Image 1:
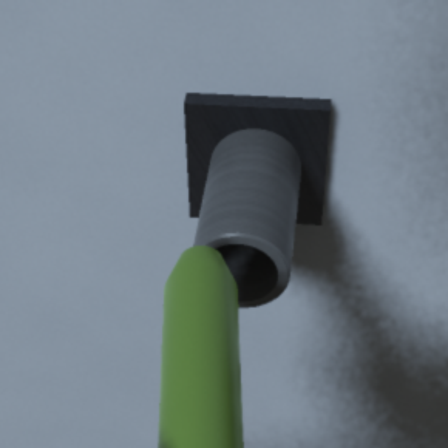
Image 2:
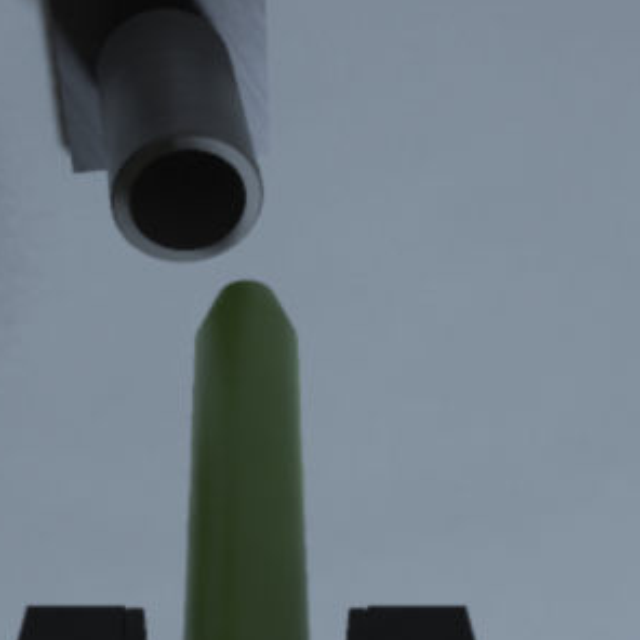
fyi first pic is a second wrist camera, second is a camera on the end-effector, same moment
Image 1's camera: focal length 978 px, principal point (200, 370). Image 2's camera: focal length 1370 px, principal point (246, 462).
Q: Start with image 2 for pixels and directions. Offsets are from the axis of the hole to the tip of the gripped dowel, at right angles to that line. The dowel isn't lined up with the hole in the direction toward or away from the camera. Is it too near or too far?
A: Too far
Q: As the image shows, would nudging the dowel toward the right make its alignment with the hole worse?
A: Yes
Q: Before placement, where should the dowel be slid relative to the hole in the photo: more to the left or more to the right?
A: It should be slid more to the left.
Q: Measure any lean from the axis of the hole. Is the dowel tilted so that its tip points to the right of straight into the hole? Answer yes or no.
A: yes
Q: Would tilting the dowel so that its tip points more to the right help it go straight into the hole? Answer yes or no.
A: no
